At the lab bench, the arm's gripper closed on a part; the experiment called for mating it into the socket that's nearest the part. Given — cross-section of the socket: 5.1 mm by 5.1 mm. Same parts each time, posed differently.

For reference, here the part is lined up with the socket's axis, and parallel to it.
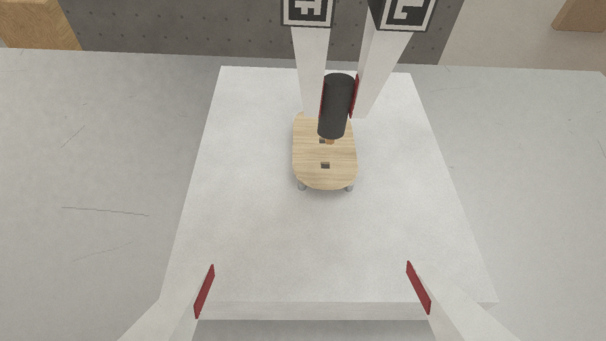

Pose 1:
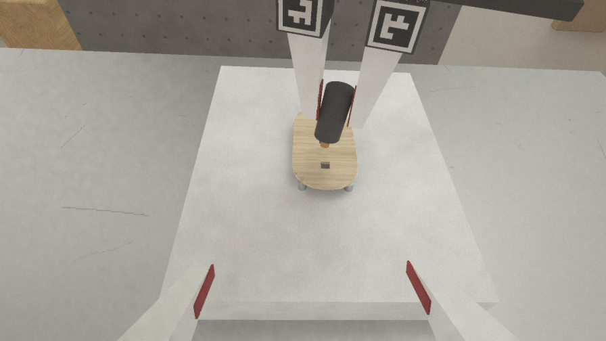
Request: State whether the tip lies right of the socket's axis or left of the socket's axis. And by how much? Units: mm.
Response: 2.3 mm left
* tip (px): (324, 146)
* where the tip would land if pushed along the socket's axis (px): (322, 159)

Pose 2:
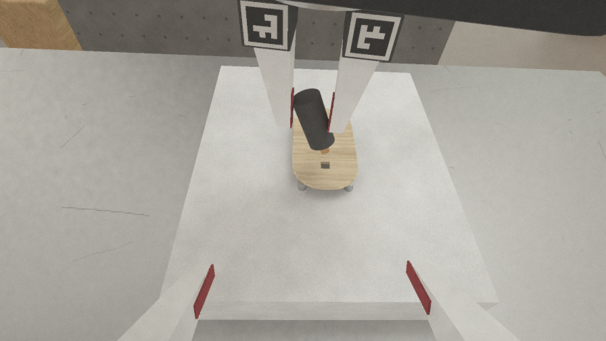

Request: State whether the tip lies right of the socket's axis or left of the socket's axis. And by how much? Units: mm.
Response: 1.0 mm left
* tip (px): (325, 152)
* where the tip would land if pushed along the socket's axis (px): (323, 164)

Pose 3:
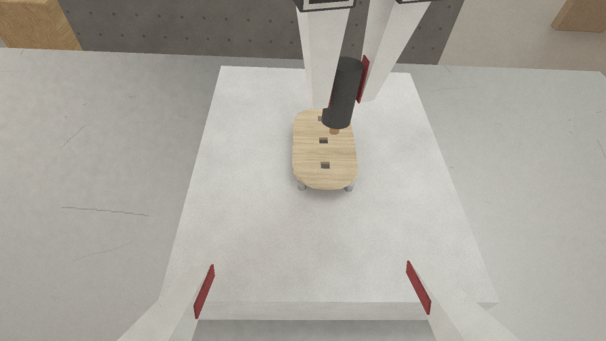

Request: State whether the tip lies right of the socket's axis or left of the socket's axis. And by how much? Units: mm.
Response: 1.4 mm right
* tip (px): (333, 132)
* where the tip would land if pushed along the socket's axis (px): (327, 169)

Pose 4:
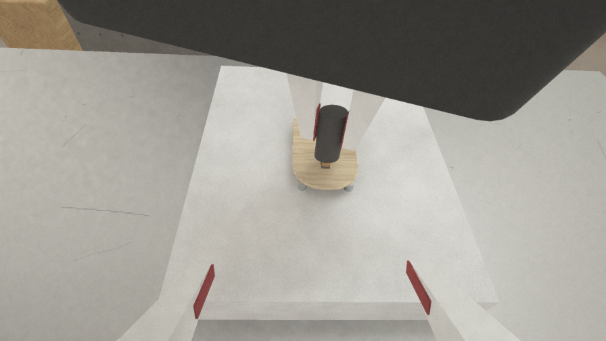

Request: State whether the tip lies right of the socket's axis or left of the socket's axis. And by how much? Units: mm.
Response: 0.0 mm
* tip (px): (325, 165)
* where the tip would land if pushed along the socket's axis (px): (325, 165)

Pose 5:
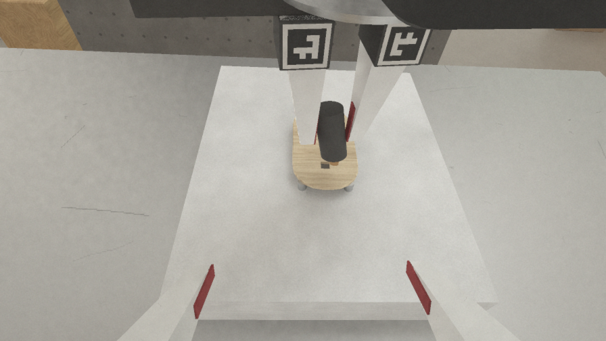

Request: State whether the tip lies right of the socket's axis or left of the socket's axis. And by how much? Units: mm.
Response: 5.0 mm right
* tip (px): (334, 163)
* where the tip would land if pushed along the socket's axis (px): (333, 172)

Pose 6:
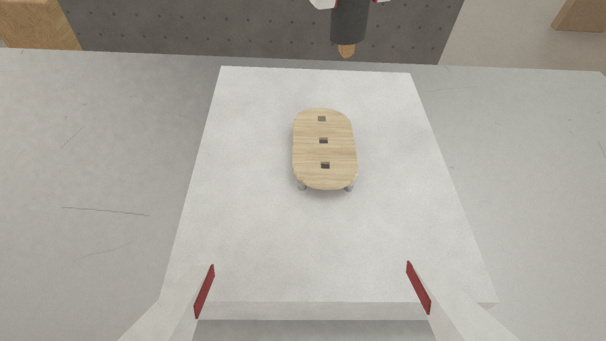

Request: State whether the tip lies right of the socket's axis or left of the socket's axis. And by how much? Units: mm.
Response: 1.0 mm right
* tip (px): (345, 56)
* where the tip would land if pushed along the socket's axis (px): (326, 171)

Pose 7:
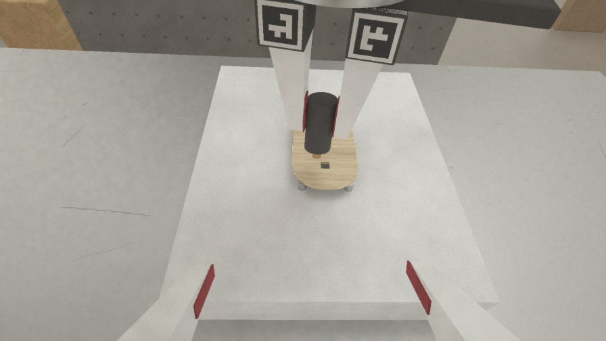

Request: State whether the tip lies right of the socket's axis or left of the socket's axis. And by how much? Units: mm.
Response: 5.5 mm left
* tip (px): (316, 157)
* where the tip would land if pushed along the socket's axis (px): (315, 166)
